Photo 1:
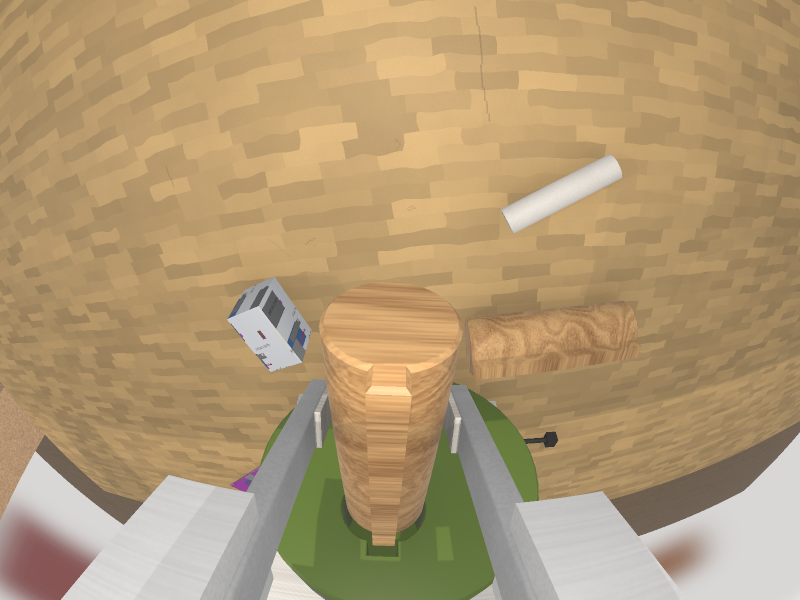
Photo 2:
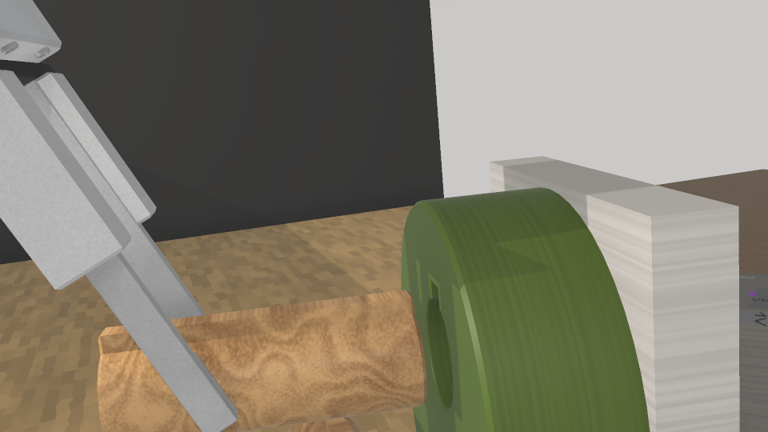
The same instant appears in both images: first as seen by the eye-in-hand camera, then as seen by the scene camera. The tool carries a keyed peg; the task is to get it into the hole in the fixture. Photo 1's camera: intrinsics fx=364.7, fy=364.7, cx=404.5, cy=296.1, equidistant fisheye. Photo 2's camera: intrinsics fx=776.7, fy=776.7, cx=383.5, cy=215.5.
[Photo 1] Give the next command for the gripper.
It's lined up and straight, so guide it straight in.
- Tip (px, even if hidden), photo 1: (384, 499)
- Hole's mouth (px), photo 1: (383, 506)
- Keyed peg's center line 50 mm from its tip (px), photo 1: (386, 442)
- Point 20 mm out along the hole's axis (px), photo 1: (384, 488)
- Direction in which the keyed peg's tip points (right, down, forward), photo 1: [-0.06, 0.82, 0.57]
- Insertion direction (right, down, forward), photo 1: [-0.05, 0.82, 0.57]
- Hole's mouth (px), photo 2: (438, 352)
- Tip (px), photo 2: (416, 355)
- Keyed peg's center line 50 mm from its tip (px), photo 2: (273, 375)
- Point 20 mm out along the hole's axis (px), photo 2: (382, 360)
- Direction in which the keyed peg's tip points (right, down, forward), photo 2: [0.98, -0.11, 0.13]
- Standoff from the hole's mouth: 7.8 mm
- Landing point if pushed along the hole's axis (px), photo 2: (438, 352)
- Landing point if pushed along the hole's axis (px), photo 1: (384, 506)
